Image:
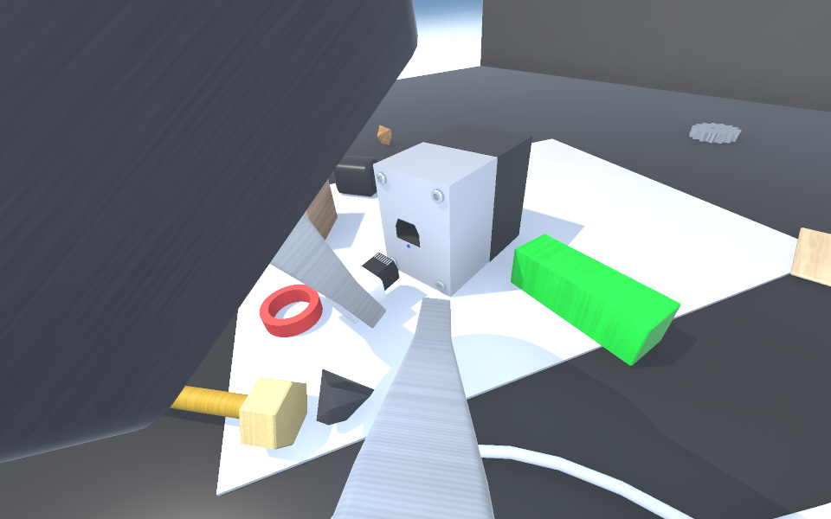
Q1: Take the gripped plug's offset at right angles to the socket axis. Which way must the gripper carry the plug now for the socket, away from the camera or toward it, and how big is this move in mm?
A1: Toward the camera, 6.7 mm.
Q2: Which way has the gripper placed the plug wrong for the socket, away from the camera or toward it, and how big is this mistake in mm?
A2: Away from the camera, 6.7 mm.
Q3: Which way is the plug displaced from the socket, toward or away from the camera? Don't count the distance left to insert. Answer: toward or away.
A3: away
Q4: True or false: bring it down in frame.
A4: False
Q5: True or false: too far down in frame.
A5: True
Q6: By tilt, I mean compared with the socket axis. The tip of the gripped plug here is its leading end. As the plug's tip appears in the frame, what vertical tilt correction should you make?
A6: Tip tilted down
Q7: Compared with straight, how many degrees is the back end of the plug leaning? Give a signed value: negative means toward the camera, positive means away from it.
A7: +5°
